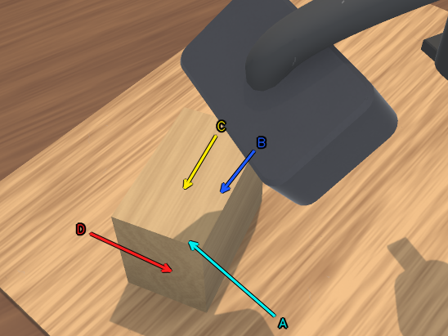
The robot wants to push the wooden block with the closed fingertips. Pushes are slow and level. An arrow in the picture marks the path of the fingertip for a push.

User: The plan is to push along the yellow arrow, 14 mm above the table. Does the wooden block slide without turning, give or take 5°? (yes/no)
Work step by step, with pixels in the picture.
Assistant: The push goes from (215, 136) to (184, 187).
In the picture, it goes mostly down.
The center of mass is at (195, 208). Projected to the push's height, it's at (196, 223).
The push's line passes left of the center of mass.
Pushing down, left of the center of mass, turns it counterclockwise.
Answer: no
